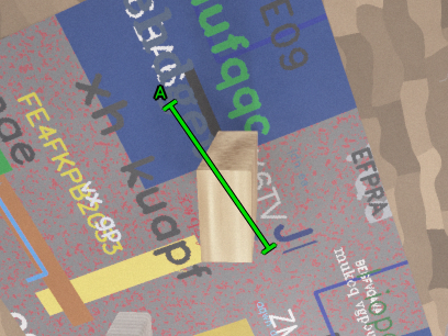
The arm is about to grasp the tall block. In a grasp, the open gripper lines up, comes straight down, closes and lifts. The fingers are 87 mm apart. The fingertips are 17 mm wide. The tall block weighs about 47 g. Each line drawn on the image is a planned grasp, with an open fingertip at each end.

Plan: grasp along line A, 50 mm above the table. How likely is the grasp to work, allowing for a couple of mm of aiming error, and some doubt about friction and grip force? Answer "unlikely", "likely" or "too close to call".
likely
